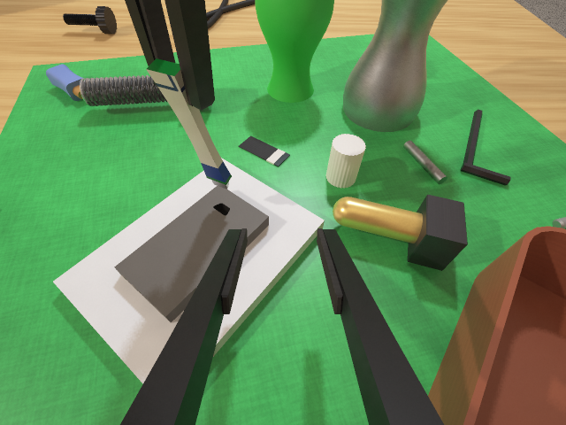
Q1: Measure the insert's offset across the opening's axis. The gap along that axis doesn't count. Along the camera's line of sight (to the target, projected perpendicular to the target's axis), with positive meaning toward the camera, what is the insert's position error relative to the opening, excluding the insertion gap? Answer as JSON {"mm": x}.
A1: {"mm": -6.0}

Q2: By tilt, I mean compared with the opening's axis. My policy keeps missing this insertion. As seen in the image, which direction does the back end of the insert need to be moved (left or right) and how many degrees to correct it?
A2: Right, 9 degrees

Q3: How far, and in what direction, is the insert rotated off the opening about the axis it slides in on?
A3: 12 degrees counterclockwise

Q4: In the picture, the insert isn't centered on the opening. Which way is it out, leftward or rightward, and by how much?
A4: Rightward, 2.6 mm

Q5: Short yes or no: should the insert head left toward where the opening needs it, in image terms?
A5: Yes

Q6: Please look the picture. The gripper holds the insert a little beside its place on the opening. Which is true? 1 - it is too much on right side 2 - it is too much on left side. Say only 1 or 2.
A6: 1

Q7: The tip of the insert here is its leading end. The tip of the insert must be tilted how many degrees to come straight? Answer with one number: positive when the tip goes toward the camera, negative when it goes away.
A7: +7°

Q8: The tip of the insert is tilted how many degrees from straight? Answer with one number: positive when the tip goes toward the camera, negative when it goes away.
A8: -7°

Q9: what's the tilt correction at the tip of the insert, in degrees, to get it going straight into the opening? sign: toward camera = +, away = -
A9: +7°
